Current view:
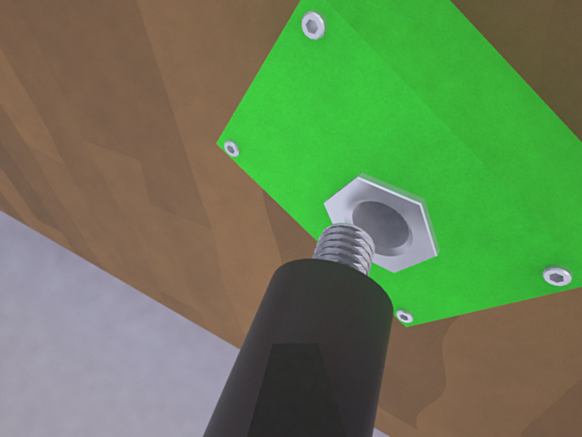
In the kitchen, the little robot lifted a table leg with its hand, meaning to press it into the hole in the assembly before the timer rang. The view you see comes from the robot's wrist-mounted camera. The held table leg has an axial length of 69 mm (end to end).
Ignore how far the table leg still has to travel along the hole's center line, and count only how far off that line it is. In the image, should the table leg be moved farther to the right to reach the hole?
Yes
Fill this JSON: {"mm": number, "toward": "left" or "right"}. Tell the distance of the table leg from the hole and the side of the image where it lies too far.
{"mm": 5, "toward": "left"}
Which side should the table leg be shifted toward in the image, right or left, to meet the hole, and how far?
Right, 5 mm
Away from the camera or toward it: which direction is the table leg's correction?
Toward the camera.
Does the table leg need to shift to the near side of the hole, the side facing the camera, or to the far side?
near
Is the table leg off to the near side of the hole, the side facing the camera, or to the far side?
far
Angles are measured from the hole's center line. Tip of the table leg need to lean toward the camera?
Yes
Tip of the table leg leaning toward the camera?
No
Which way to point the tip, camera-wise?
Toward the camera.
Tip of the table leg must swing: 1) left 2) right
2
